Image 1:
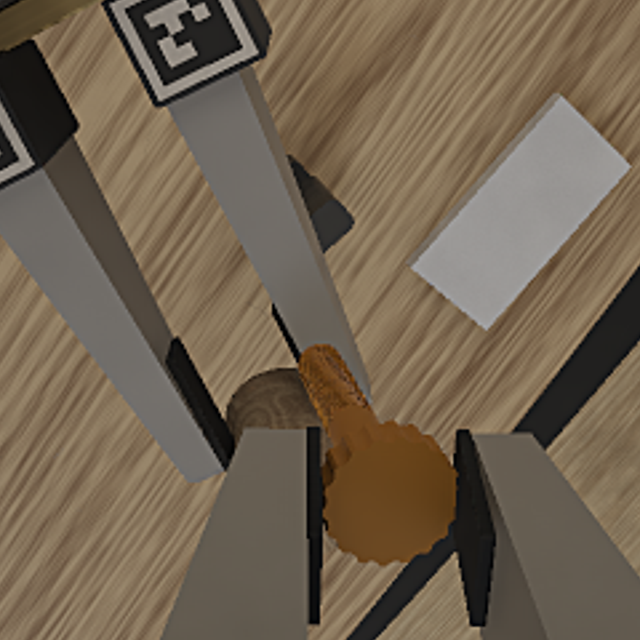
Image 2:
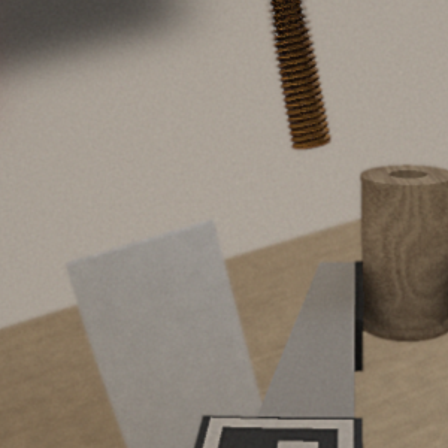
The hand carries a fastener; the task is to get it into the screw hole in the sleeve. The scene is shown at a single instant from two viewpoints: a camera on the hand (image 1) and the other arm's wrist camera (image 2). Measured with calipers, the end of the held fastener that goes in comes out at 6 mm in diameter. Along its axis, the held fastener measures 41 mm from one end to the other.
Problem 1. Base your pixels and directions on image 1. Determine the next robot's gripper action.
Tilt the fastener's back end 7° left and 6° away from the camera, pivoting on its leading end. Move the fastener 6.1 mm left and 29.9 mm away from the camera. Then push it straight in.
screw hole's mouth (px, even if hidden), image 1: (294, 515)
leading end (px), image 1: (319, 364)
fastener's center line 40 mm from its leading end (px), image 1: (390, 499)
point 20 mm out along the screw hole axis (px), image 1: (303, 597)
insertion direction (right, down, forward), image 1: [-0.06, -0.50, 0.87]
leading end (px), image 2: (311, 144)
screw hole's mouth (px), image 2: (408, 174)
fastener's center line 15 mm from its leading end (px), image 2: (292, 39)
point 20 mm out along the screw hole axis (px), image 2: (408, 62)
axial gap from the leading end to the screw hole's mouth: 10.2 mm
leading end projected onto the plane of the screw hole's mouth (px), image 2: (313, 214)
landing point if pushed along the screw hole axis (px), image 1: (313, 330)
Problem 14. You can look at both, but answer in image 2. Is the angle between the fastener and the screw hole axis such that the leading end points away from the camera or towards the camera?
away
